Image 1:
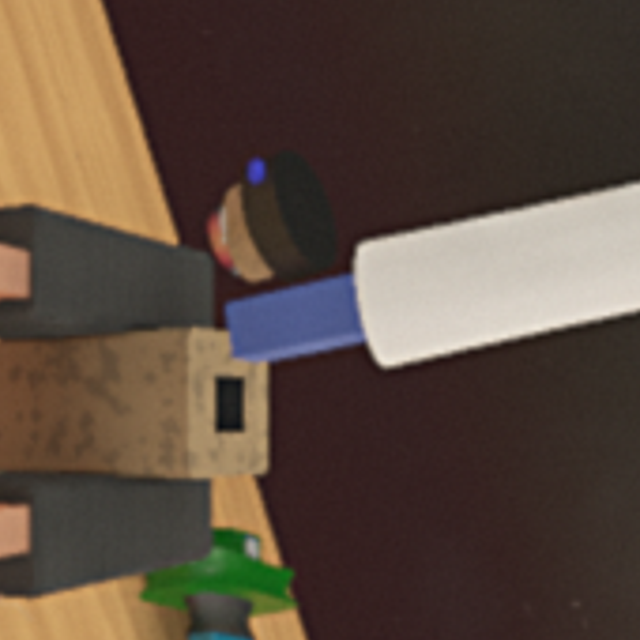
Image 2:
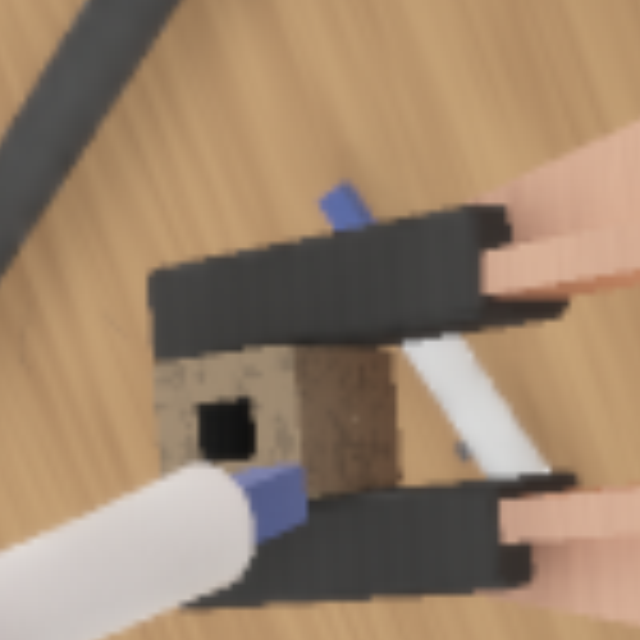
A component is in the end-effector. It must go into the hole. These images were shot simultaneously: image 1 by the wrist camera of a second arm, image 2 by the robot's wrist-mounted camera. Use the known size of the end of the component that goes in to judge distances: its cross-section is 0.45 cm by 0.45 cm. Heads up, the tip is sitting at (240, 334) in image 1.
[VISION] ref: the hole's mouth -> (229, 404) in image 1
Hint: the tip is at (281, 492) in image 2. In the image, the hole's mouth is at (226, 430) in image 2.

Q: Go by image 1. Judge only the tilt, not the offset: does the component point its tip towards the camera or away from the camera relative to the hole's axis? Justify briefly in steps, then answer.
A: If it were straight, the component would be seen about 58° from end-on
It's seen about 66° from end-on
Its back end leans 66 - 58 = 8° away from the camera, so its tip points towards the camera
Answer: towards

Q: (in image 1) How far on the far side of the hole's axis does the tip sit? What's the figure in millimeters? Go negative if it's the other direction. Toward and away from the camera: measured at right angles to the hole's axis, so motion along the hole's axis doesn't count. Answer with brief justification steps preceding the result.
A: Image 1: tip at (240, 334), hole at (229, 404)
Image 2: tip at (281, 492), hole at (226, 430)
Let g be the gap along the axis, d the offset away from image 1's camera, and s the offset downward in image 1
s ≈ -5.9 mm
In image 1 it looks 0.9 mm out along the axis: 0.84 g + 0.54 d + 0.02 s = 0.9
In image 2 it looks -4.3 mm out along the axis: 0.4 g + 0.91 d + 0.11 s = -4.3
Solving: g = 5.3 mm, d = -6.3 mm
Answer: -6.3

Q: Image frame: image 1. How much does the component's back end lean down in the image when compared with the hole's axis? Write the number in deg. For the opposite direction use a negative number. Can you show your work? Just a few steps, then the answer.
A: Tip at (240, 334)
30 mm back along its center line: (626, 249)
If it were straight, that would be at (620, 314)
The difference has a component of 68.0 px up in the image
At about 14.67 px/mm, that's 68.0 / 14.67 = 4.6 mm
Its back end leans asin(4.6 / 30) = 9° that way, so its tip points down in the image
Answer: -9

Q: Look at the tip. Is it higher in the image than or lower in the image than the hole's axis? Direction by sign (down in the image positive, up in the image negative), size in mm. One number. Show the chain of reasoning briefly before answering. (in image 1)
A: Tip at (240, 334), hole at (229, 404)
Gap along the axis ≈ 5.3 mm
Pushed straight in, it lands at (187, 337)
Its miss has a component of 68.0 px up in the image
Scale that way ≈ 11.45 px/mm
Offset = 68.0 / 11.45 = 5.9 mm
Answer: -5.9
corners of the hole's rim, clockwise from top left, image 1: (213, 374), (245, 376), (245, 432), (213, 432)
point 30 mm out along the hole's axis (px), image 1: (570, 400)
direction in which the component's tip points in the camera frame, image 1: [-0.86, 0.16, 0.49]
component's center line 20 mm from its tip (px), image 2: (149, 552)
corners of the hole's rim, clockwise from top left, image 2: (196, 404), (252, 396), (257, 458), (201, 464)
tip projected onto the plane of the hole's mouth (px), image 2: (306, 489)

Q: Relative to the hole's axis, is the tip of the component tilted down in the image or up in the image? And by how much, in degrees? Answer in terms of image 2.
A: 10° up

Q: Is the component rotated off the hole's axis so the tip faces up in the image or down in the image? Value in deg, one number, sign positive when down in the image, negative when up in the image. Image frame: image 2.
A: -10

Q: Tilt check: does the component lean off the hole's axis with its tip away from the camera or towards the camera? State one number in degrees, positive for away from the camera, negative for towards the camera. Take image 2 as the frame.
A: -7

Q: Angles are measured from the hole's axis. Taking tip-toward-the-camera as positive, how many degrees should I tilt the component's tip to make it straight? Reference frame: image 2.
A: -7 degrees
